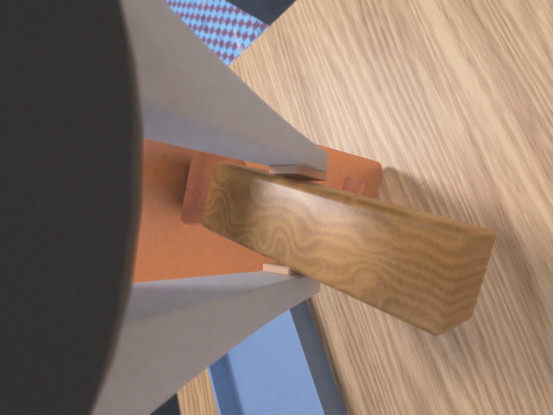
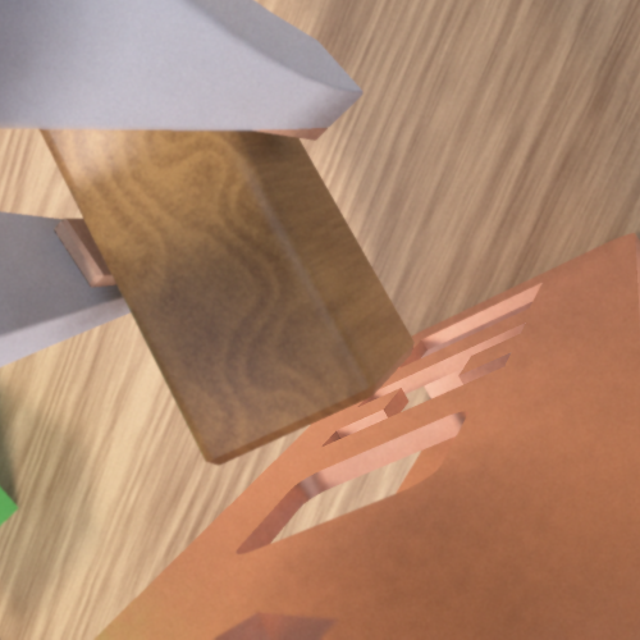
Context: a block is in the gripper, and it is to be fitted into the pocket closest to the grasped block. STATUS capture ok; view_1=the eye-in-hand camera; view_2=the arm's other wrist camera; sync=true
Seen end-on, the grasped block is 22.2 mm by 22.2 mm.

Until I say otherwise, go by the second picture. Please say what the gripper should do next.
It's lined up and straight, so slide it straight in.
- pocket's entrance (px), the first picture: (215, 191)
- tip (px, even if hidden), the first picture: (231, 196)
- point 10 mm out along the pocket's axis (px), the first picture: (233, 197)
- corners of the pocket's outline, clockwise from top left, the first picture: (193, 150), (248, 161), (235, 225), (179, 224)
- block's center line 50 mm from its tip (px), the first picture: (357, 241)
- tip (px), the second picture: (318, 407)
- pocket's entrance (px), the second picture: (356, 479)
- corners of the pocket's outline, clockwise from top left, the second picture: (299, 479), (472, 405), (433, 478), (226, 561)
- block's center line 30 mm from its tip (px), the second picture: (196, 180)
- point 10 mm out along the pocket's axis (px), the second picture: (312, 398)
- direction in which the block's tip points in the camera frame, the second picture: [0.46, 0.87, -0.21]
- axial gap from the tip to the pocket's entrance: 9 mm
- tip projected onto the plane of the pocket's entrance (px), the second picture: (356, 478)
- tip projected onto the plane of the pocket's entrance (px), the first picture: (216, 191)
